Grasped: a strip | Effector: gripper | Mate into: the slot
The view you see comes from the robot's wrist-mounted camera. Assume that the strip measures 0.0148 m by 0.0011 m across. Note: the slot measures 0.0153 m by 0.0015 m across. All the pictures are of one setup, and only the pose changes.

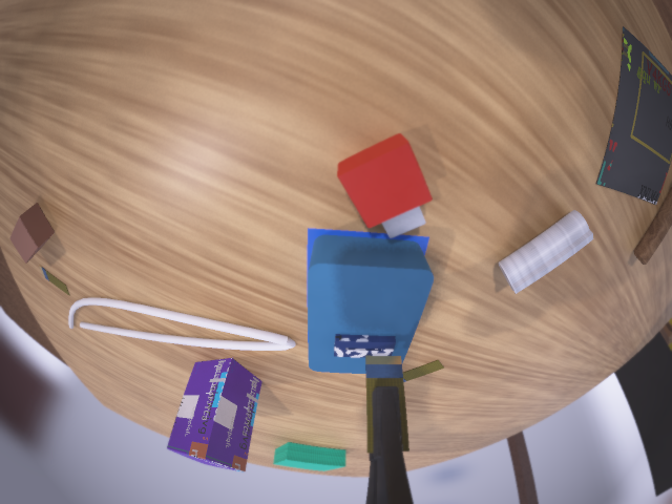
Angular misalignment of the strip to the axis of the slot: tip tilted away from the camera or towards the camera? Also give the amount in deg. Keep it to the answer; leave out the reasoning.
towards, 8°
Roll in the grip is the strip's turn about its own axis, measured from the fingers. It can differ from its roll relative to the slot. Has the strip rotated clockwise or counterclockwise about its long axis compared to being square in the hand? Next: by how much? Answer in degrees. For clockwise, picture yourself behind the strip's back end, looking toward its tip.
0°
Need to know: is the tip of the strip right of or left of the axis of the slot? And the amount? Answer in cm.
right, 0.8 cm
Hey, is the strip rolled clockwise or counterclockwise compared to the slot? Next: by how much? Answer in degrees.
0°
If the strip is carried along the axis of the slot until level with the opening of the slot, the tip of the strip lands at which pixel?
(382, 350)

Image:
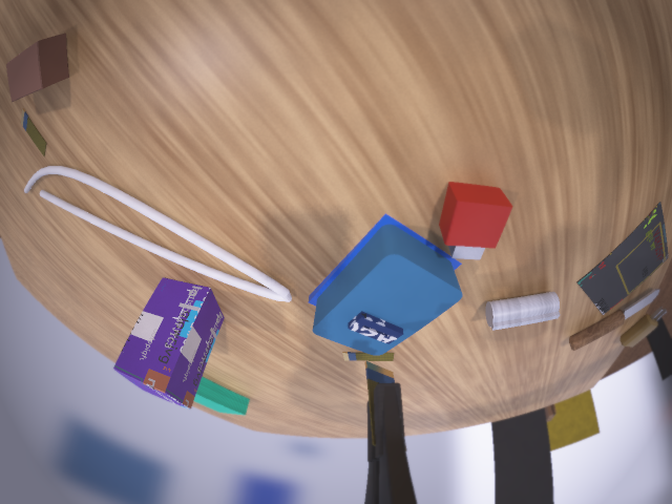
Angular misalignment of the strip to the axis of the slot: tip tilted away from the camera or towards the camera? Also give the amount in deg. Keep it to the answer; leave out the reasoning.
away, 16°
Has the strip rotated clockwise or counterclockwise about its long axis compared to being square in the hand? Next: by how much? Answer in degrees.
clockwise, 29°
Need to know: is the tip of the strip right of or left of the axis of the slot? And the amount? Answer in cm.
right, 0.1 cm
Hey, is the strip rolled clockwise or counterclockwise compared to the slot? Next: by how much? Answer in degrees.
0°
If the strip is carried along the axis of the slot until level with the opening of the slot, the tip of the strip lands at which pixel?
(378, 333)

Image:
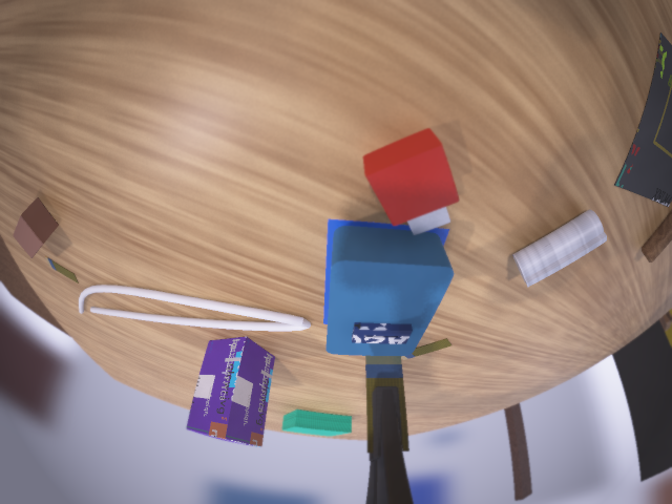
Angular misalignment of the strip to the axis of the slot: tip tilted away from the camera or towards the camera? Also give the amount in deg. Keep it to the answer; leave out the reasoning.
0°
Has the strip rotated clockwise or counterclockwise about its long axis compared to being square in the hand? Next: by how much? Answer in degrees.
0°
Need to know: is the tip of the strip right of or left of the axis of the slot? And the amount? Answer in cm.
0.0 cm
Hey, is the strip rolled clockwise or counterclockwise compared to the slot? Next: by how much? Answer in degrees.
0°
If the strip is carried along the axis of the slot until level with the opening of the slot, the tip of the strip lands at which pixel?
(381, 337)
